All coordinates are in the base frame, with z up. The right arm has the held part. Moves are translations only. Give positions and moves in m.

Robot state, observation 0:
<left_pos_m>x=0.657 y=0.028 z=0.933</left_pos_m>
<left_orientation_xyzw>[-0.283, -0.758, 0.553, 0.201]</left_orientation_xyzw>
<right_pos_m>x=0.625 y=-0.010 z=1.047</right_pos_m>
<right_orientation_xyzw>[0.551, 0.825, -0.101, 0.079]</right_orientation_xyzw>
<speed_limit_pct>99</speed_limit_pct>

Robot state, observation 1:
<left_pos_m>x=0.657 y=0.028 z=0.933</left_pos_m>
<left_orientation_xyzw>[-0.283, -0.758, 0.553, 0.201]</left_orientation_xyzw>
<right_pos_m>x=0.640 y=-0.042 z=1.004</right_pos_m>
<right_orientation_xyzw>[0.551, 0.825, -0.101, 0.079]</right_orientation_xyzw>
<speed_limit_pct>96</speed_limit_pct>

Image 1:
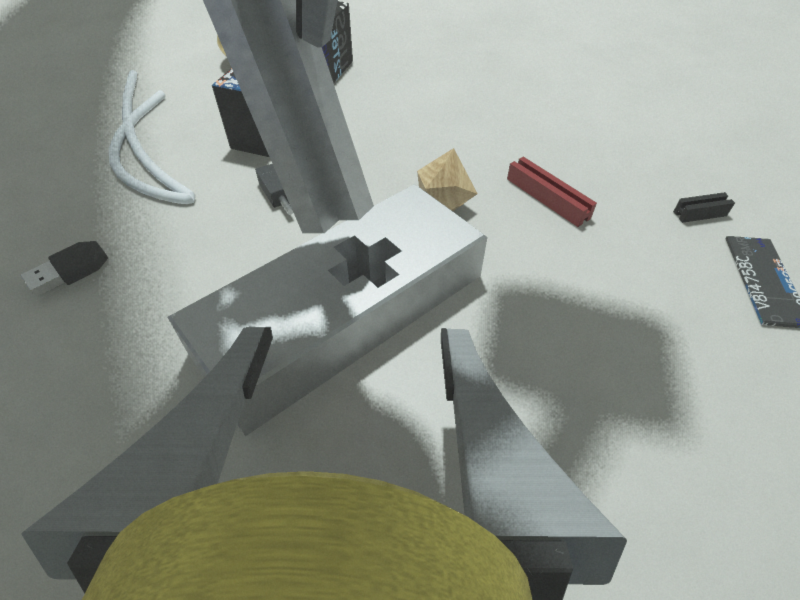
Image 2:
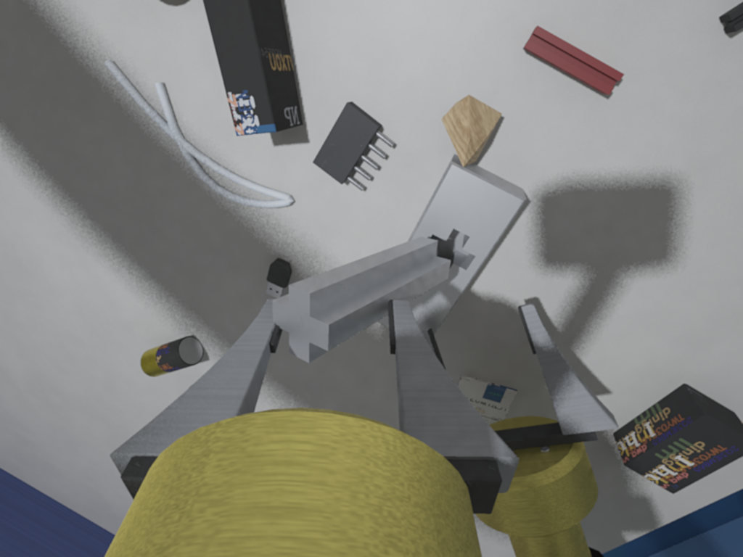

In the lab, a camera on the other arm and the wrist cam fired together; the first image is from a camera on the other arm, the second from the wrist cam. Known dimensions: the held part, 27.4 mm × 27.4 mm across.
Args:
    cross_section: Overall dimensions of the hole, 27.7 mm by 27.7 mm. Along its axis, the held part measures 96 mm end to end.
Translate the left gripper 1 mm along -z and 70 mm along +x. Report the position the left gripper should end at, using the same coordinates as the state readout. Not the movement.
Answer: x=0.727 y=0.028 z=0.932
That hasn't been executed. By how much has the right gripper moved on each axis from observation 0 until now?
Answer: x=0.015 y=-0.032 z=-0.043
